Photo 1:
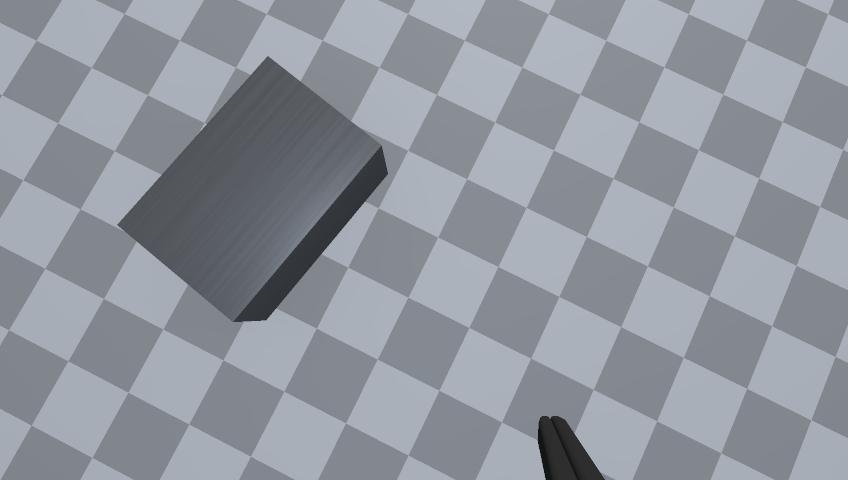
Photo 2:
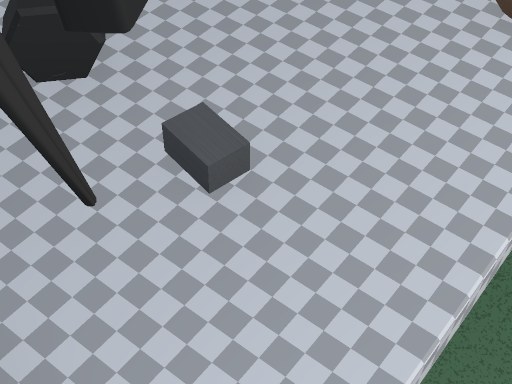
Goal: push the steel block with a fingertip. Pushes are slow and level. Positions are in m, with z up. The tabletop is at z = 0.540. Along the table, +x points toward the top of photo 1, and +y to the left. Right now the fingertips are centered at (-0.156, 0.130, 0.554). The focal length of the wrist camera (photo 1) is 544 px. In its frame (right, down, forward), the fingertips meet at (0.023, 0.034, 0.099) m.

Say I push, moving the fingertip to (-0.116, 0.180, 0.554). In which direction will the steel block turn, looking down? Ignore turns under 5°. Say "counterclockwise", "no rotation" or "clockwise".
no rotation
